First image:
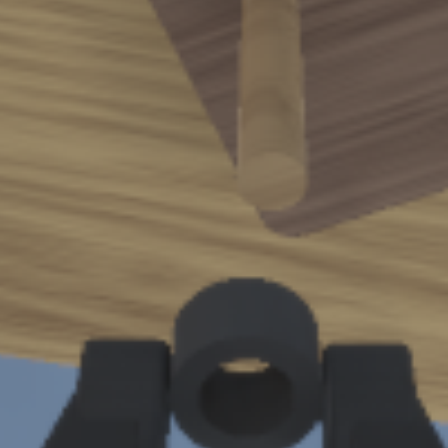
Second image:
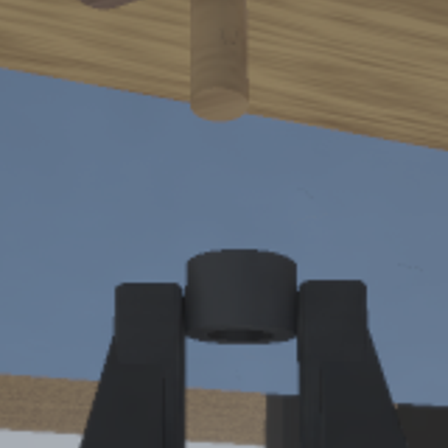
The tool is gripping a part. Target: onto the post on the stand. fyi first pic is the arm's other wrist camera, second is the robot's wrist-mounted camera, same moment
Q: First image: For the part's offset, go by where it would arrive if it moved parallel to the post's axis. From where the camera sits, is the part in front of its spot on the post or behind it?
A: behind
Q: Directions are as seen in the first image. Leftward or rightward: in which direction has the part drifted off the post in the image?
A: Leftward
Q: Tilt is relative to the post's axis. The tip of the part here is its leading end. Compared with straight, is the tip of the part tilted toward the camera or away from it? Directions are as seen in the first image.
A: The tip is tilted 6° away from the camera.
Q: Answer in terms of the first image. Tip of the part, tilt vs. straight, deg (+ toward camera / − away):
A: -6°
